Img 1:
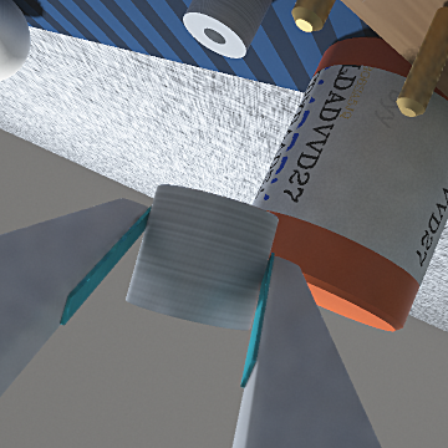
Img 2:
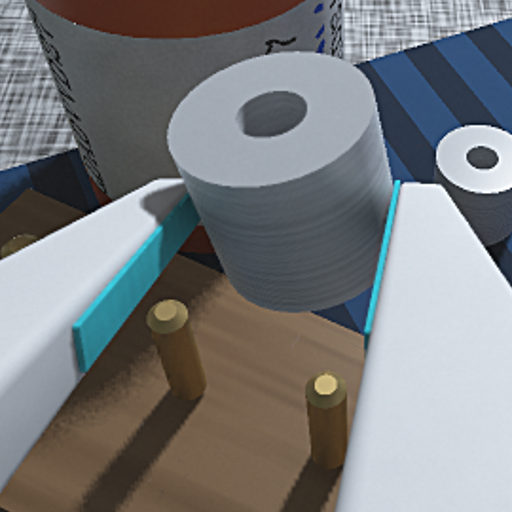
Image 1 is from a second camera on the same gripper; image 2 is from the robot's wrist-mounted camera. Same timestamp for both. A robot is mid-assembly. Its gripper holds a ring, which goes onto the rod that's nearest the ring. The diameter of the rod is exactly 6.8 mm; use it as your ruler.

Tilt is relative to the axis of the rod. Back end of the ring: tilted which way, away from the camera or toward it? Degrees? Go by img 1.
Away from the camera, 3°
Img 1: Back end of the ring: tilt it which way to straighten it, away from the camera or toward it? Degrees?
Toward the camera, 3°
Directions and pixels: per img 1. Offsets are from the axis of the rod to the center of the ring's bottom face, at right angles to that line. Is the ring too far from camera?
No
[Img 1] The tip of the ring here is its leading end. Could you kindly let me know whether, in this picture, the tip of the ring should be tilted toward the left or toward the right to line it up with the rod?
The tip should be tilted toward the right.
